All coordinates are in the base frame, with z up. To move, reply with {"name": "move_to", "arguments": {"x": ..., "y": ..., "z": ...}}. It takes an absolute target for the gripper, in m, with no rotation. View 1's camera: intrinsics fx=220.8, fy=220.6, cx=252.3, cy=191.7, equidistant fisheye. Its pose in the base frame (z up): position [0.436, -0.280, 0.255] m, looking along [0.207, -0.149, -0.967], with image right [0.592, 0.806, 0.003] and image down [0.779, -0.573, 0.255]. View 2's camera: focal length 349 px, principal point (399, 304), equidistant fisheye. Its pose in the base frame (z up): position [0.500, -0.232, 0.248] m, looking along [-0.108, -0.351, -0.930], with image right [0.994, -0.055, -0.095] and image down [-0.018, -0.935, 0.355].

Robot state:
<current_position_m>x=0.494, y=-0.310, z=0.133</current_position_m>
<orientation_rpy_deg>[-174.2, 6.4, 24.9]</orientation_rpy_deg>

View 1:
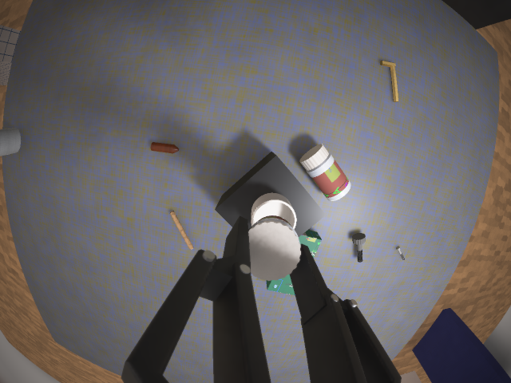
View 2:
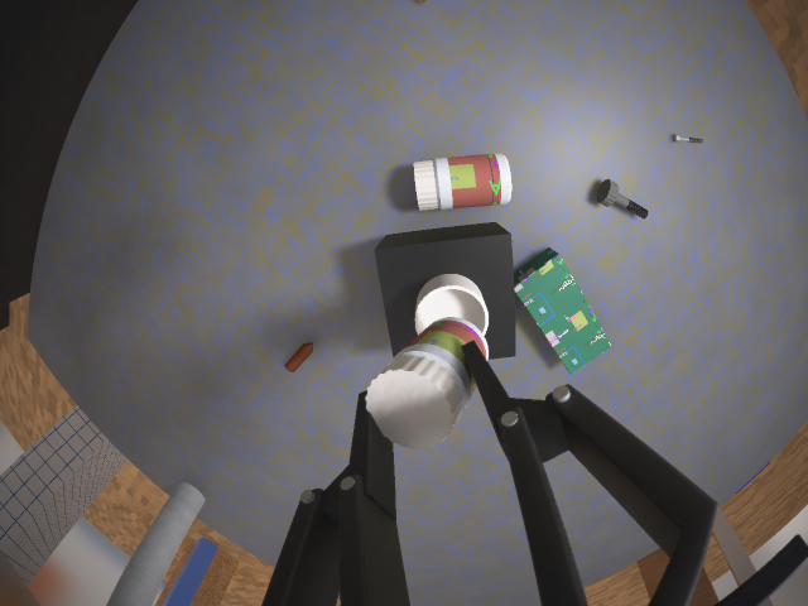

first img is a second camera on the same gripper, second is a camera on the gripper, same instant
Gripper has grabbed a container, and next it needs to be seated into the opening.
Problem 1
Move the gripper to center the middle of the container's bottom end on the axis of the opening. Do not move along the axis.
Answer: {"name": "move_to", "arguments": {"x": 0.493, "y": -0.305, "z": 0.133}}
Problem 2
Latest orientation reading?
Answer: [-174.2, 6.4, 24.9]
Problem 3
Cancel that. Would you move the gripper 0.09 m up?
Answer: {"name": "move_to", "arguments": {"x": 0.494, "y": -0.310, "z": 0.223}}
